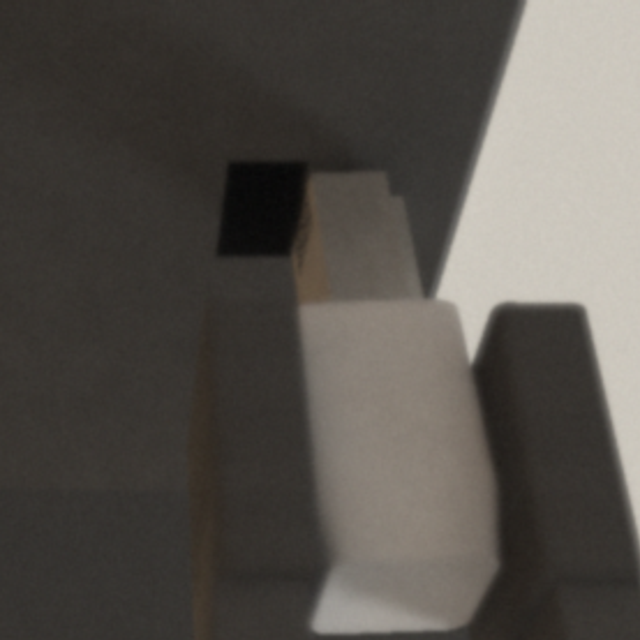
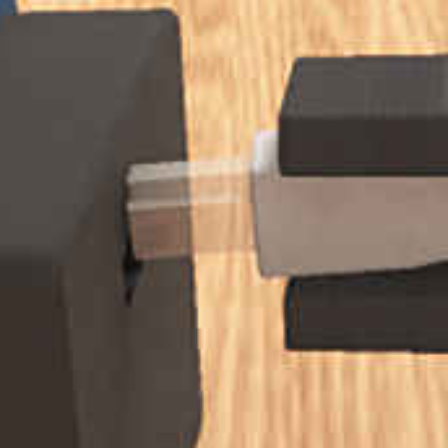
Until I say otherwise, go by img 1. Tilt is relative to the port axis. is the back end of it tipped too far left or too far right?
right
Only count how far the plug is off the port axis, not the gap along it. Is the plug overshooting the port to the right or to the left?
right
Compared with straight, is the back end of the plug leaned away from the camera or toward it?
Away from the camera
